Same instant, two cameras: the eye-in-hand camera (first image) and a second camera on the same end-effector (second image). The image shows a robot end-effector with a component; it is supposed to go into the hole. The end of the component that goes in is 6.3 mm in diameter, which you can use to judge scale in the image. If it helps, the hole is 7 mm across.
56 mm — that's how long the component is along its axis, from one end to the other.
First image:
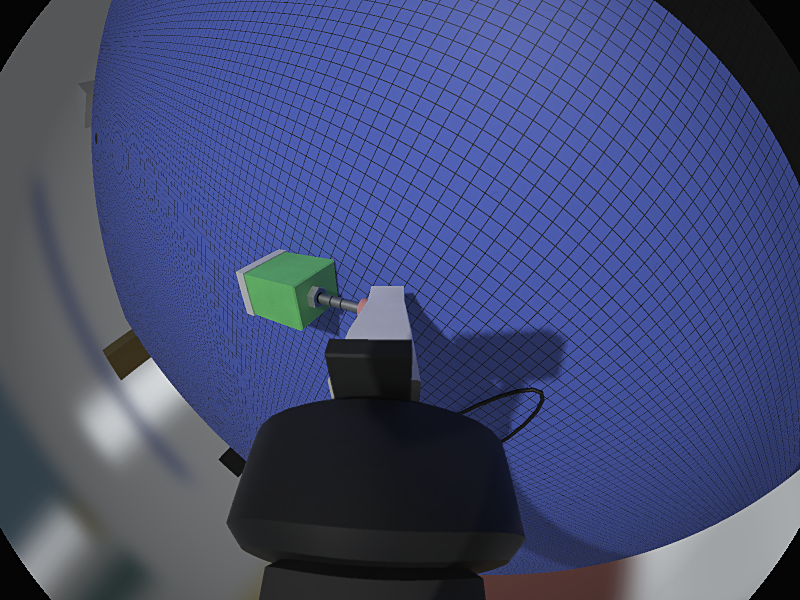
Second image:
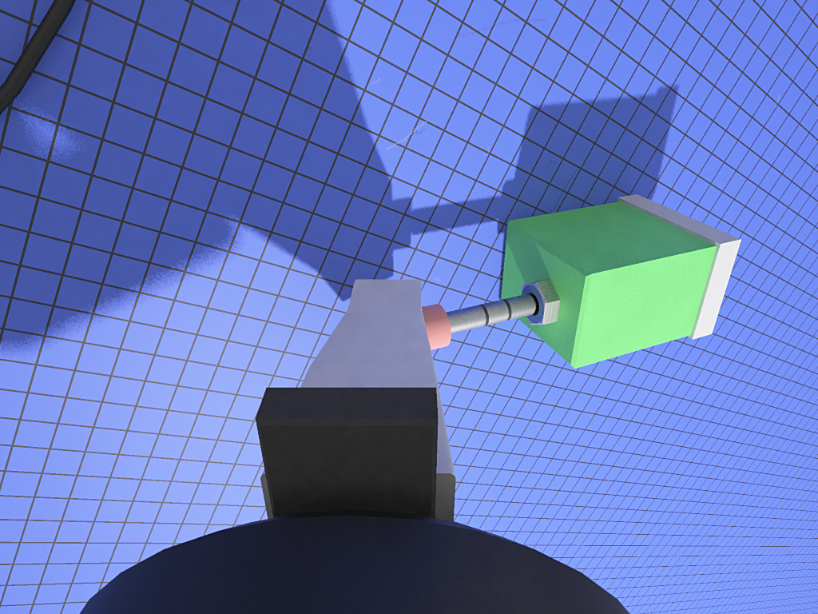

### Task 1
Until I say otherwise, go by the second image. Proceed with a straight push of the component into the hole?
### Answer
Yes. It's lined up and straight, so push it straight in.
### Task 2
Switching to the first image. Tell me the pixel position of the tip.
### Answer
[320, 297]
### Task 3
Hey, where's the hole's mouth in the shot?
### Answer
[320, 297]
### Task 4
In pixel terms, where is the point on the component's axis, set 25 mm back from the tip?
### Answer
[354, 306]
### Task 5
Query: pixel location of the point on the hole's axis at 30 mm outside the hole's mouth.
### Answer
[361, 308]
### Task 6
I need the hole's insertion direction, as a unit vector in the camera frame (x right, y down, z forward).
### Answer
[-0.92, -0.20, 0.34]
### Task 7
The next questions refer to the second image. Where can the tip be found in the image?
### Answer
[531, 303]
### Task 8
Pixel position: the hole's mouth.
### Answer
[532, 304]
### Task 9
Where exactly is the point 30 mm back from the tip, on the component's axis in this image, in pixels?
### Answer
[441, 324]
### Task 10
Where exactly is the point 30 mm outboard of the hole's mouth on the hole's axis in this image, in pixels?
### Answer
[441, 325]
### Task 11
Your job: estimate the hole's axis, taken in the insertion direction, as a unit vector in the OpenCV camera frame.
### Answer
[0.92, -0.20, 0.34]
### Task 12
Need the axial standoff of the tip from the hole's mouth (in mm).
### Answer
0 mm
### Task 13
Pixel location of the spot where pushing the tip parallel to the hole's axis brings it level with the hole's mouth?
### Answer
[532, 303]
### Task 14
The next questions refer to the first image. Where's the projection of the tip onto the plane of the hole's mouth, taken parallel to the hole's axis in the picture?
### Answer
[320, 297]
